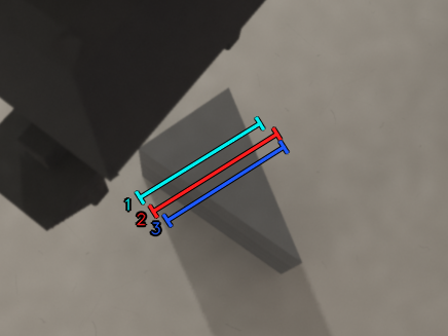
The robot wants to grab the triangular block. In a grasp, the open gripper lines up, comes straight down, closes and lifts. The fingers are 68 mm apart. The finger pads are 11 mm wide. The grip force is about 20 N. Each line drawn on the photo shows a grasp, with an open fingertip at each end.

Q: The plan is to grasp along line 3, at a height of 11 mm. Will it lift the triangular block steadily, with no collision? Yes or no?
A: Yes
